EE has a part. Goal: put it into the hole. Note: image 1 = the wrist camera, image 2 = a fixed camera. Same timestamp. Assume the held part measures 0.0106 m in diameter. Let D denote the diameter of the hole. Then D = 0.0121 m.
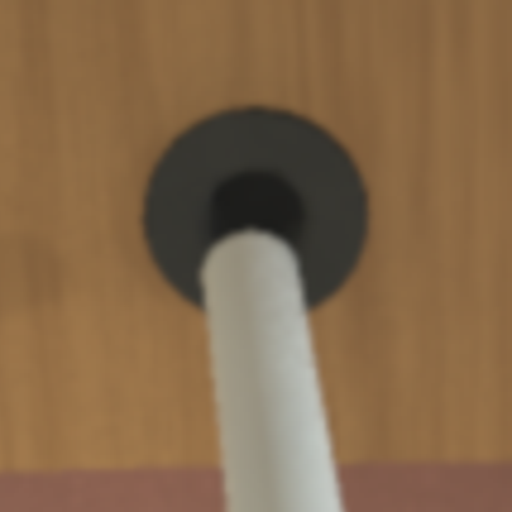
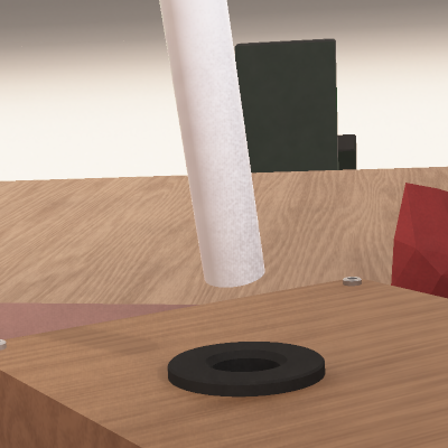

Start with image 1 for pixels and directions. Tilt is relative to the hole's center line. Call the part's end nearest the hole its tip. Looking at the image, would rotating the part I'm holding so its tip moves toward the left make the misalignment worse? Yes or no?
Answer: Yes
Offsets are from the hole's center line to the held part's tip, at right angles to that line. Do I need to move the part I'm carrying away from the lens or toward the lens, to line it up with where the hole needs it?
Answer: I need to move it toward the lens.
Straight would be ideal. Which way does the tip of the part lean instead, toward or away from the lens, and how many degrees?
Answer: Toward the lens, 10°
